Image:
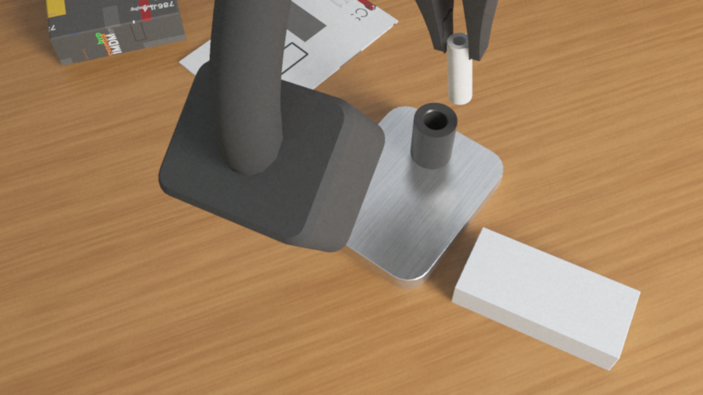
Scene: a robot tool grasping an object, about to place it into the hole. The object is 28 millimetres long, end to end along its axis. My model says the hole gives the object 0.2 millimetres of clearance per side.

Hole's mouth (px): [435, 119]
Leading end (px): [460, 95]
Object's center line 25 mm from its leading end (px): [459, 46]
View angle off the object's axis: 42°
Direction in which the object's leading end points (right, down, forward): [0.12, 0.57, 0.81]
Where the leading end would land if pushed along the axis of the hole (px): [457, 109]
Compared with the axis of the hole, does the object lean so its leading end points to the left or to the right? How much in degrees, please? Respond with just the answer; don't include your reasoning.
Right, 7°
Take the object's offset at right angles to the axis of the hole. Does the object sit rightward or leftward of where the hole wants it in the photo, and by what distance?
Rightward, 7.6 mm
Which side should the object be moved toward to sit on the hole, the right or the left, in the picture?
left
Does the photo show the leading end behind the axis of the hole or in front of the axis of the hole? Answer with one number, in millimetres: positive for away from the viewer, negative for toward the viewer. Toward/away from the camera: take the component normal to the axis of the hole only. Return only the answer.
+6.6
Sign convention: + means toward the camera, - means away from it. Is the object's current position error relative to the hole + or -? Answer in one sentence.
The error is -.
